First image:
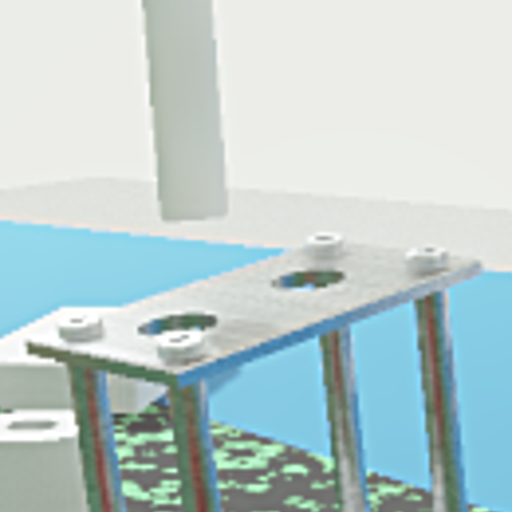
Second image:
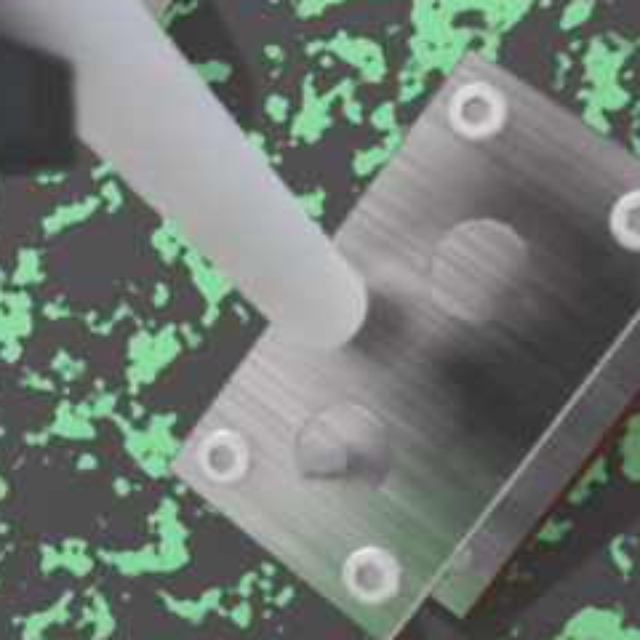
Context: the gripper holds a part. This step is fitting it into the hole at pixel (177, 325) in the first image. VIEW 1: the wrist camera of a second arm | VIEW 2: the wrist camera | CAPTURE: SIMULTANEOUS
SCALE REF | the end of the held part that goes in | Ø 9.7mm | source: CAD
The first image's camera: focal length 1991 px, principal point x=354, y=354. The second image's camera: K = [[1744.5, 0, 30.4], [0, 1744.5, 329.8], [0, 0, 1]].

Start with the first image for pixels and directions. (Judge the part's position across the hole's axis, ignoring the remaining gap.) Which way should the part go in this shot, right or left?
It should go left.
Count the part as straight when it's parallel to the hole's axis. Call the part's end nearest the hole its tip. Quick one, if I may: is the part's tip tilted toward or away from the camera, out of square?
Toward
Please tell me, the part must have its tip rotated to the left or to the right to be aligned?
To the right.
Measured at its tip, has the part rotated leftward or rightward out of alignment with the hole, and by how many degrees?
Leftward, 3°
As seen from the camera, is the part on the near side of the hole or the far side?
far
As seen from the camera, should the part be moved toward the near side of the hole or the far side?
near
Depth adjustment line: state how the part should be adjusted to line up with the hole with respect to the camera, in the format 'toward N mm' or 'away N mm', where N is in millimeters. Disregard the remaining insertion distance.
toward 14.3 mm
